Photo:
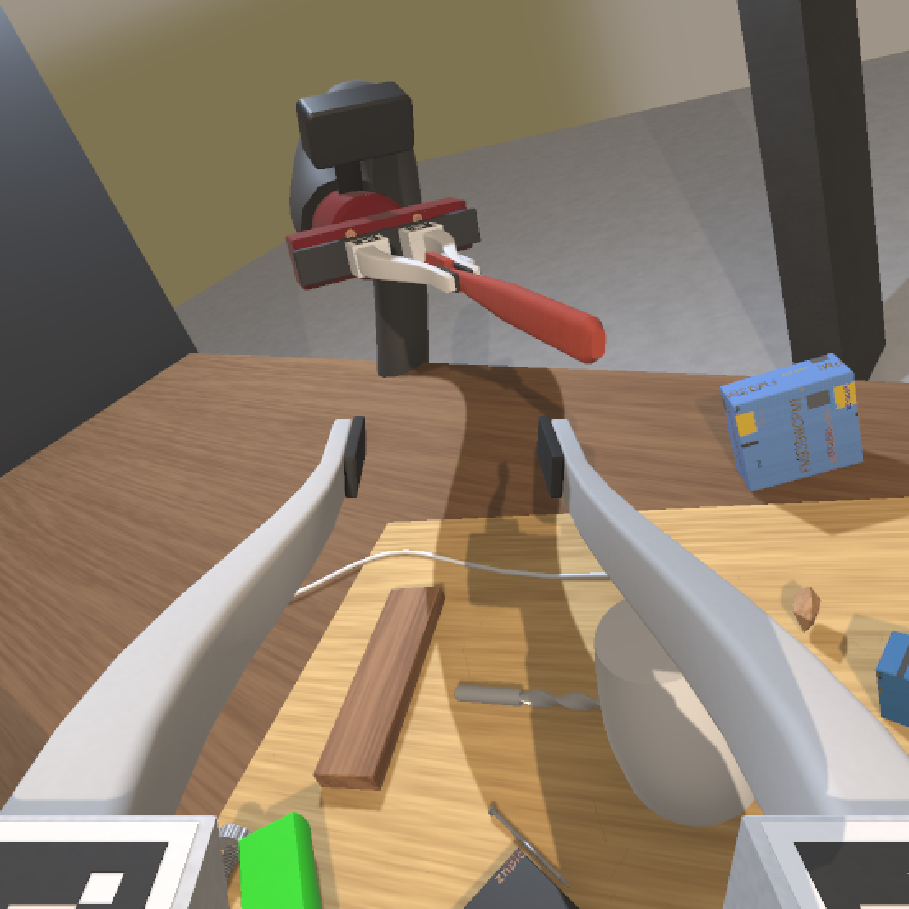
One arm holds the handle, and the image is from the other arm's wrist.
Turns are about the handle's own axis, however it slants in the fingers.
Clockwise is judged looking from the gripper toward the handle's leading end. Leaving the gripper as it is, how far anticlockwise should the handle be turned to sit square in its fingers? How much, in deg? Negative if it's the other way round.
-9
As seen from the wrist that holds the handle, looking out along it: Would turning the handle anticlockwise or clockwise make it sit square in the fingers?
Clockwise
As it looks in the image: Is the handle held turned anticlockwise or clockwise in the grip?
Clockwise
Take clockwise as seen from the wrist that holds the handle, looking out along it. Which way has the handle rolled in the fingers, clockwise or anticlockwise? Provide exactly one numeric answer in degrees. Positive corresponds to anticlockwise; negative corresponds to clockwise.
9
